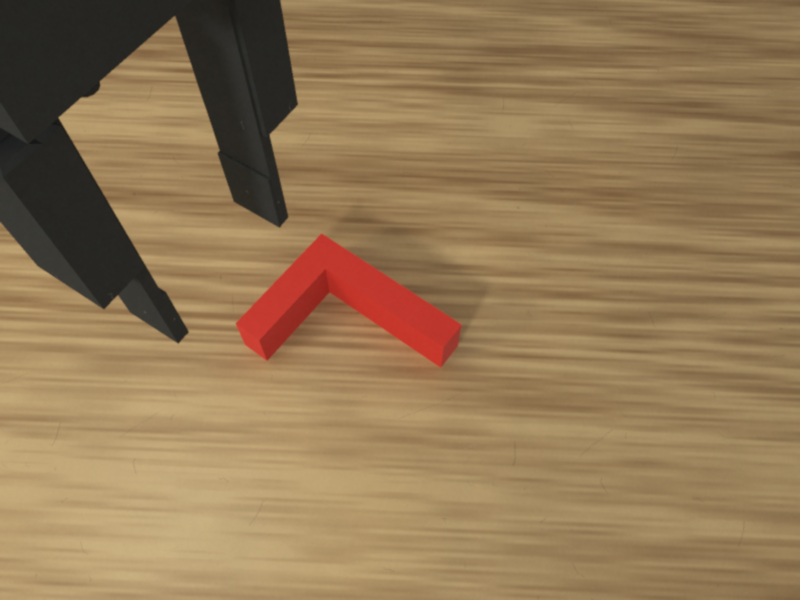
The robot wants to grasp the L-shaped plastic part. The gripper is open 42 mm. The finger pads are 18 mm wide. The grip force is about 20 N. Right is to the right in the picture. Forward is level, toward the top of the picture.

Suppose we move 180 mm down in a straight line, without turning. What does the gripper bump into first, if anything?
The table
